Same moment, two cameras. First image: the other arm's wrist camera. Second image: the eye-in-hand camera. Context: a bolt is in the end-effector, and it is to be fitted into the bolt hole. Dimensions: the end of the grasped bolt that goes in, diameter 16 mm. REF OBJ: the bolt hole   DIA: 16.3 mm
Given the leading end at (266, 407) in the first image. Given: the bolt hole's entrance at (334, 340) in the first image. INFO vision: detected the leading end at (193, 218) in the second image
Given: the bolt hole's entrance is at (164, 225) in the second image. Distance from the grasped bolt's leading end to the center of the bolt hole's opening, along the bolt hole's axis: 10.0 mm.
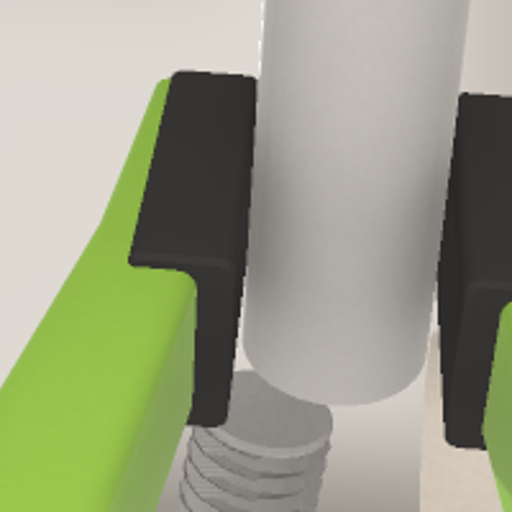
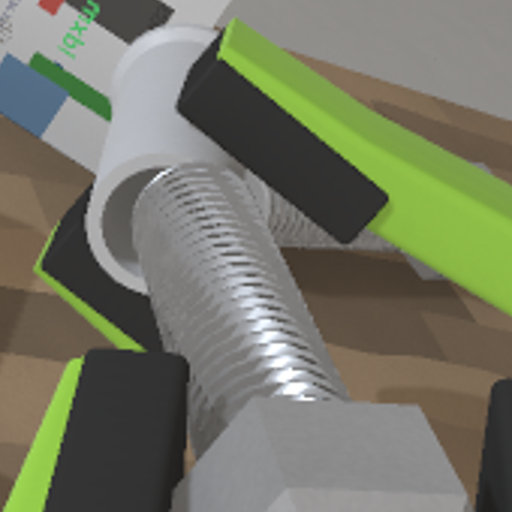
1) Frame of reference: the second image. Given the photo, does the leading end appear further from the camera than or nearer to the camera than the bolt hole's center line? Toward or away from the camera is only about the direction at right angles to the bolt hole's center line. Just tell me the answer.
nearer

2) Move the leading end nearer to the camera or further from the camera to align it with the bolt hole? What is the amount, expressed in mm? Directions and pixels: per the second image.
further, 5.9 mm

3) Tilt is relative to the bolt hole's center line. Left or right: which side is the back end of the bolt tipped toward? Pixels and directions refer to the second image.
Right

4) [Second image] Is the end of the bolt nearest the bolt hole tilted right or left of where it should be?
left

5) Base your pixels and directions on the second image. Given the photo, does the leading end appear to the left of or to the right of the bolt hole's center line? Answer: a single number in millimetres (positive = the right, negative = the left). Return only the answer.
3.6
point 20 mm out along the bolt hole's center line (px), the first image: (321, 481)
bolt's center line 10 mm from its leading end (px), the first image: (250, 484)
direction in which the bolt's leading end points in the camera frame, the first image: [0.19, -0.95, -0.23]
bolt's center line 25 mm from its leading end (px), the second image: (228, 310)
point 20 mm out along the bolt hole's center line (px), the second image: (153, 293)
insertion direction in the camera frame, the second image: [0.00, -0.34, 0.94]
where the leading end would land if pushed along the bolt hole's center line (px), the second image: (197, 187)
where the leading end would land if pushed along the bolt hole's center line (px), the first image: (271, 335)
